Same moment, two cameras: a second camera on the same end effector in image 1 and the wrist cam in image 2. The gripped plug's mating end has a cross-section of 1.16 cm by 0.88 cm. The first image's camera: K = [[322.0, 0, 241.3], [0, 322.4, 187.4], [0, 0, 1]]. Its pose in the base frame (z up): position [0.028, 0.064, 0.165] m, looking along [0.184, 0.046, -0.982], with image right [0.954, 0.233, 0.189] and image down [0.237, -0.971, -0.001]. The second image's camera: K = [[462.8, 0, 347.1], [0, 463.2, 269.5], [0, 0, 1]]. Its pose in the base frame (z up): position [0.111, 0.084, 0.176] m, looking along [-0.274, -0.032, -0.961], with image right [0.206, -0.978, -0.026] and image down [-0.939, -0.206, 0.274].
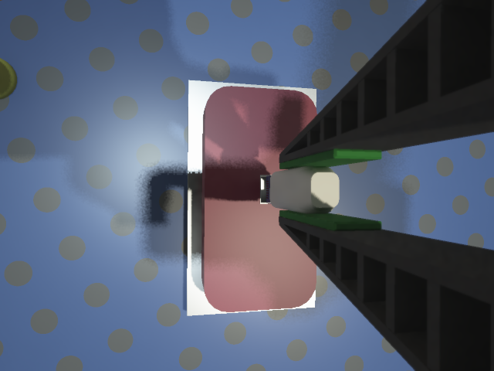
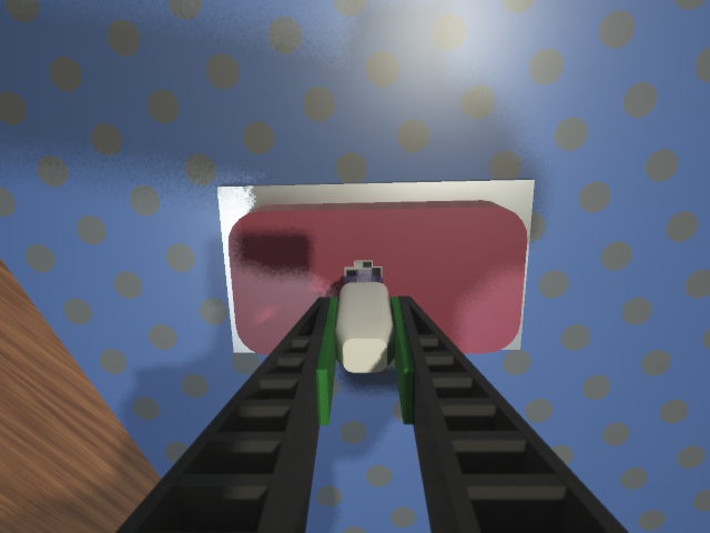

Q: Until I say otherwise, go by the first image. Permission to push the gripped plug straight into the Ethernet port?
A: Yes. It's lined up and straight, so push it straight in.
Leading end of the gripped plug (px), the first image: [273, 189]
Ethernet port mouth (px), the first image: [268, 189]
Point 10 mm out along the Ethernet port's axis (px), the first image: [274, 189]
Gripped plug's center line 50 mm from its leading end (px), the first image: [324, 189]
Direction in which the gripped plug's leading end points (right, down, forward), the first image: [-0.19, 0.00, 0.98]
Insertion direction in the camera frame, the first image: [-0.19, 0.00, 0.98]
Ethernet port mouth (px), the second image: [363, 277]
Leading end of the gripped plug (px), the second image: [364, 285]
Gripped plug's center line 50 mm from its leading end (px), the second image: [365, 354]
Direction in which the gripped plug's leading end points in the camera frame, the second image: [0.03, -0.28, 0.96]
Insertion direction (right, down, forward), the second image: [0.03, -0.27, 0.96]
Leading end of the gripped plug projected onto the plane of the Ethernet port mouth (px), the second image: [363, 278]
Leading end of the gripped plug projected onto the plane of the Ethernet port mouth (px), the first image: [268, 189]
